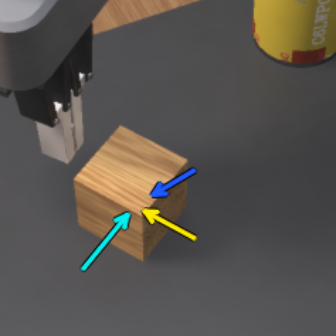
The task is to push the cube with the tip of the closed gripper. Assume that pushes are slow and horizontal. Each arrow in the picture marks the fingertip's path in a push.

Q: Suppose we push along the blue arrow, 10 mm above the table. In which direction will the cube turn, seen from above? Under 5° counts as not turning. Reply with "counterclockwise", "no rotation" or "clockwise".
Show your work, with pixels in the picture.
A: The push goes from (193, 170) to (153, 194).
In the picture, it goes mostly left.
The center of mass is at (131, 193). Projected to the push's height, it's at (132, 208).
The push's line passes through the center of mass.
Pushing left, through the center of mass, slides it with almost no turn.
Answer: no rotation
